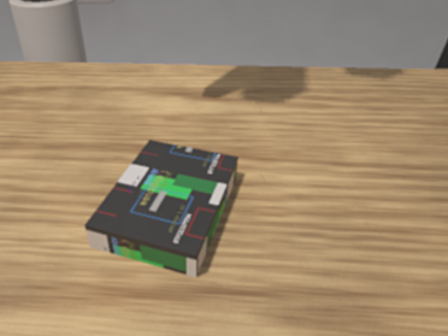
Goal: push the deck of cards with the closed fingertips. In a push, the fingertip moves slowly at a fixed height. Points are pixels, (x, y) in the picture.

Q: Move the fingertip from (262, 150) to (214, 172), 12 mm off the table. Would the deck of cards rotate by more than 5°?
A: No.
